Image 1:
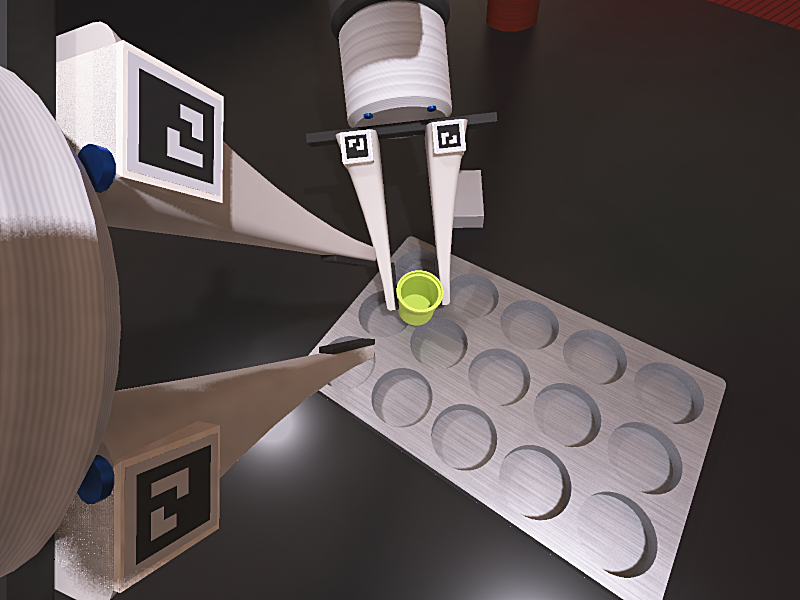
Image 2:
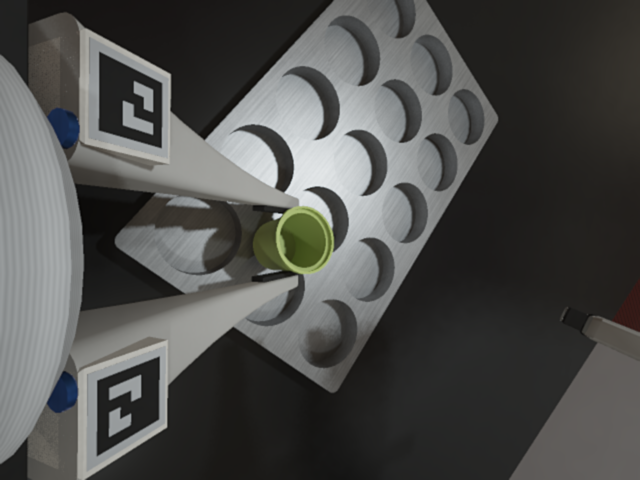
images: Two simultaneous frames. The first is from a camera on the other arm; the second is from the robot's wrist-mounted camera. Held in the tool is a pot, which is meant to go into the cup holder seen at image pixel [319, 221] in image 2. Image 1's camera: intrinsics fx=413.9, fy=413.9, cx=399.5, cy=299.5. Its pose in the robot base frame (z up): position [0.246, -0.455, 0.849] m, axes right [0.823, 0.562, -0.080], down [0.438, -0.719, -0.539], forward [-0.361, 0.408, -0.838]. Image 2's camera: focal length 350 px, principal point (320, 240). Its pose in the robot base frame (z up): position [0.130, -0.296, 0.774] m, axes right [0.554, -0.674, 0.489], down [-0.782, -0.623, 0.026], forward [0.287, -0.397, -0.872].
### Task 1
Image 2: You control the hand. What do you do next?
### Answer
Tilt the pot's tail end 8.0 degrees toward the bottom of the picture and 6.8 degrees toward the viewer, pivoting on its leading end. Move the pot 11.9 mm toward the top of the picture and 23.7 mm away from the viewer. Then push it straight in.
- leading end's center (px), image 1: (415, 309)
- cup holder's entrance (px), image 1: (438, 342)
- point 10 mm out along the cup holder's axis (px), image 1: (438, 334)
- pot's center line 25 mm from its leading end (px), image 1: (420, 290)
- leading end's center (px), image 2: (275, 245)
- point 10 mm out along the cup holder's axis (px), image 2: (330, 221)
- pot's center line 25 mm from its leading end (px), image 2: (306, 239)
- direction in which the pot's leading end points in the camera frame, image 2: [-0.59, 0.11, 0.80]
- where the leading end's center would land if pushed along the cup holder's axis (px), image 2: (273, 245)
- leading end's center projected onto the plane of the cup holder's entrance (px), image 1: (415, 311)
